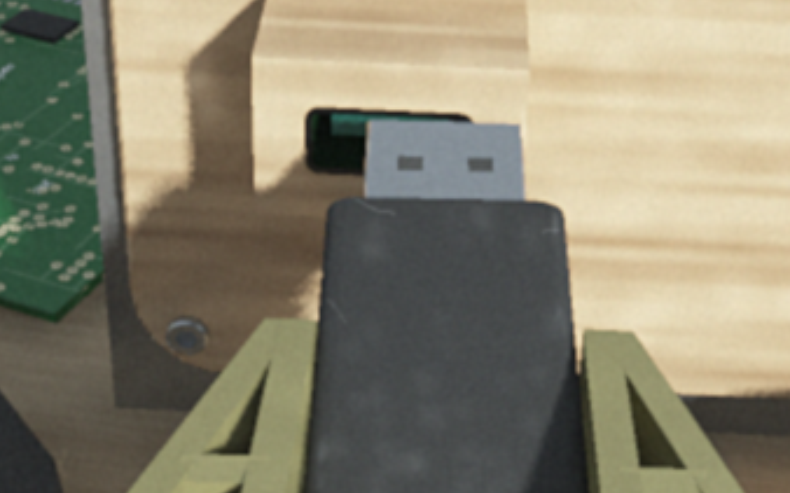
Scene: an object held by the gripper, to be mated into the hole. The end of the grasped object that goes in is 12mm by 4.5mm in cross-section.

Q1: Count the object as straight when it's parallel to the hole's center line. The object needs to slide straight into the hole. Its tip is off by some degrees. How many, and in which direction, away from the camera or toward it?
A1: 6 degrees, toward the camera.
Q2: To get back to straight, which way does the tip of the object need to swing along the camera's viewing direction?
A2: Away from the camera
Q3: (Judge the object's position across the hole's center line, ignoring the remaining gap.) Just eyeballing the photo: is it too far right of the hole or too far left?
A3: It's too far right.
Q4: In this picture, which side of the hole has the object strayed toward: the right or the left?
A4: It has strayed toward the right.
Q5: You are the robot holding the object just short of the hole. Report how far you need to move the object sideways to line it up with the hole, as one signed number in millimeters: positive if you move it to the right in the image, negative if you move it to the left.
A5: -4 mm
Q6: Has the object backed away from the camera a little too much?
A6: No
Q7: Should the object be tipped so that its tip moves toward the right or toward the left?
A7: Its tip should move toward the right.
